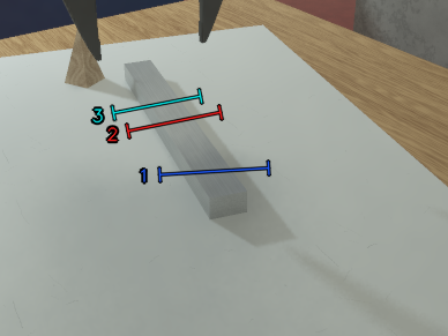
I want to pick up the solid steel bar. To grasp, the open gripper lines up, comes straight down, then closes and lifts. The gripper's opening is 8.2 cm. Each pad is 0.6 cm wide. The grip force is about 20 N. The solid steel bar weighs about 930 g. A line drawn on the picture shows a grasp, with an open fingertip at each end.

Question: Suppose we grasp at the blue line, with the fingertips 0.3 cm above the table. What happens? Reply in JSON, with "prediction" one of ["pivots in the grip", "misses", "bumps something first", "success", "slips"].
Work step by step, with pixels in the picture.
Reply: Open fingertips: (159, 174) and (268, 168)
Way in: clear.
The fingers overlap it by 1.4 cm from their tips.
Width at the pads: 2.9 cm
Once gripped, the pads press on it about 15° from head-on.
Weight: about 930 g
Center of mass: (174, 125), 7.1 cm horizontally from the middle of where it's gripped
That's more twist than the pads can resist.
Answer: {"prediction": "pivots in the grip"}
